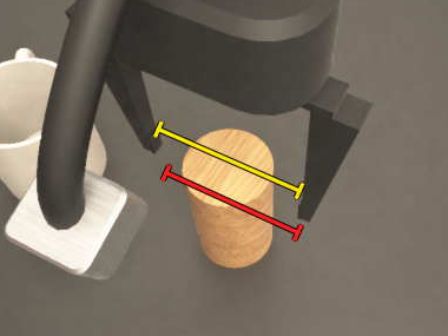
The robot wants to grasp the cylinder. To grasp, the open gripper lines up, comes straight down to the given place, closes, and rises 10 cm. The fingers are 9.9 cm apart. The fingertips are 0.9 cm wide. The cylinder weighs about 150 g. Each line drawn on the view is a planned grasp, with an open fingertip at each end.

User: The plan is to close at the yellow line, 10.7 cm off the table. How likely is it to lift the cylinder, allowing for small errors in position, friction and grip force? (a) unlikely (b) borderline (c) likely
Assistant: a
